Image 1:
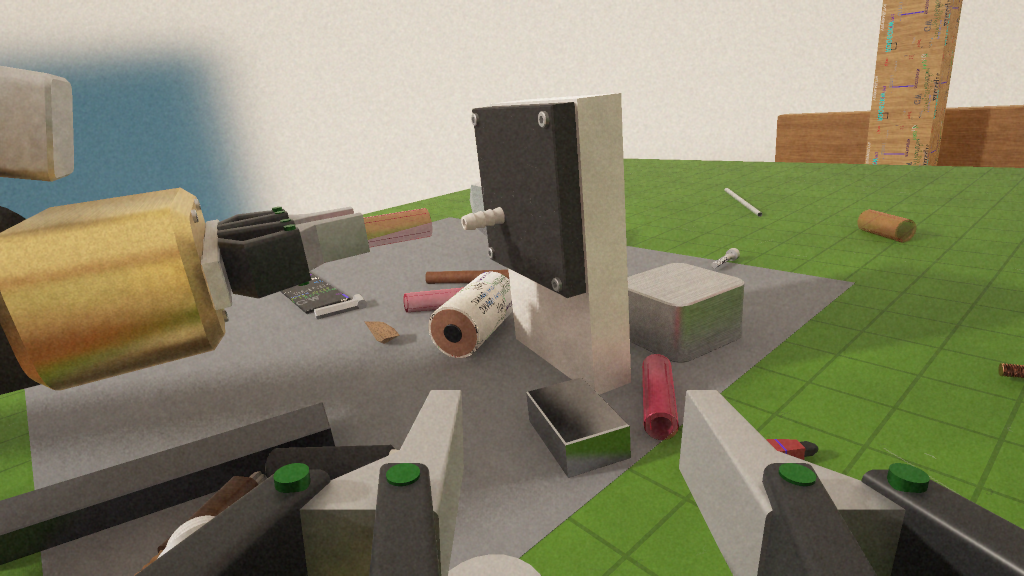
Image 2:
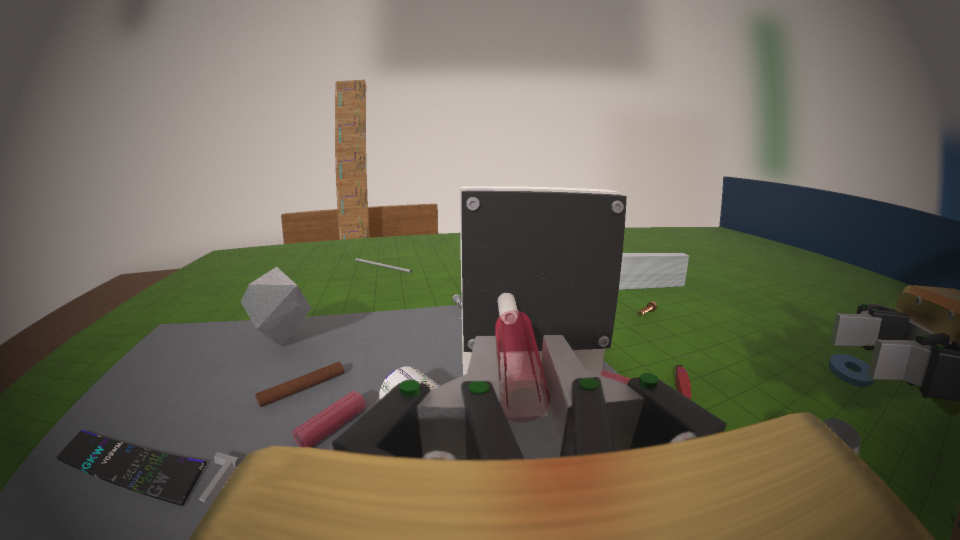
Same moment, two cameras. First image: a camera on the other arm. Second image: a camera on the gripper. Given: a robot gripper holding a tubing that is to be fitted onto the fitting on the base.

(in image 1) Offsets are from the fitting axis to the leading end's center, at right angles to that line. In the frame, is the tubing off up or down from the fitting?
up
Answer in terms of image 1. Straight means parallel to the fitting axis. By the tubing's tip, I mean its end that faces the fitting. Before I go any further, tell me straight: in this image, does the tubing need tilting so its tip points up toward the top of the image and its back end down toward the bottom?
Yes
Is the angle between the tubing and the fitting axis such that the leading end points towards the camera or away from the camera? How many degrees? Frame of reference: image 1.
towards, 1°
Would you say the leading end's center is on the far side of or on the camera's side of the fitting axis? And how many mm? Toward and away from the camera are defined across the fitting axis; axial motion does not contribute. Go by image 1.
camera's side, 0.9 mm
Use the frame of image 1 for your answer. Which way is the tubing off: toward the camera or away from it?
Toward the camera, 0.9 mm.
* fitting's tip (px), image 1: (464, 223)
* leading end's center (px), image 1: (427, 222)
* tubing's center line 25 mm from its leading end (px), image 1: (377, 230)
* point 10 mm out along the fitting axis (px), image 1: (445, 227)
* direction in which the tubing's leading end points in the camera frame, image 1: [0.90, -0.21, 0.38]
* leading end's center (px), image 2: (513, 326)
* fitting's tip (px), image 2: (509, 317)
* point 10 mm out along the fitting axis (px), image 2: (511, 327)
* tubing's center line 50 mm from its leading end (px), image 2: (523, 399)
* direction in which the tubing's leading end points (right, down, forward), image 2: [0.03, -0.24, 0.97]
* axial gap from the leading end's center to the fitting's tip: 18.7 mm
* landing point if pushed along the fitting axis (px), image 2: (509, 308)
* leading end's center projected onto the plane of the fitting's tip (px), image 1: (462, 215)
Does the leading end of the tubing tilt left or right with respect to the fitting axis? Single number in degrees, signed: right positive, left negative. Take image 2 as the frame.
1
